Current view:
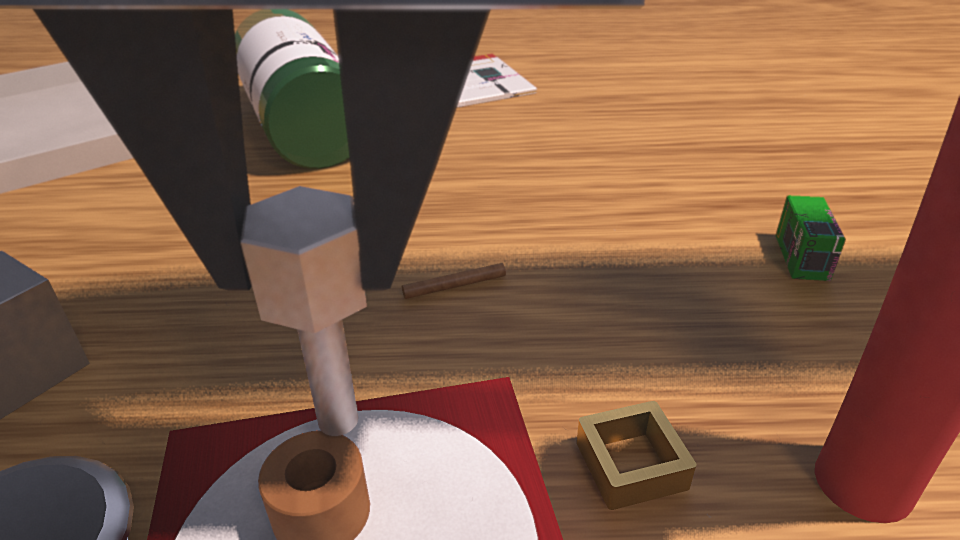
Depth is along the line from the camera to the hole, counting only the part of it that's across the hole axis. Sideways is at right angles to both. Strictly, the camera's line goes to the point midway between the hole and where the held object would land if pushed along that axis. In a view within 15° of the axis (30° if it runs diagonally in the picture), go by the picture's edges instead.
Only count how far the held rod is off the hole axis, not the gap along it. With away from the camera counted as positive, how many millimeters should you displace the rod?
-9.3 mm
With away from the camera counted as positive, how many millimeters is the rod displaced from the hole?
9.3 mm
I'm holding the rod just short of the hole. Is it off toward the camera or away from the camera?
It's off away from the camera.
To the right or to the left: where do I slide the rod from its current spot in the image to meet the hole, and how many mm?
To the left, 8.0 mm
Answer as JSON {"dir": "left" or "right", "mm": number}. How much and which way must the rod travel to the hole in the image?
{"dir": "left", "mm": 8.0}
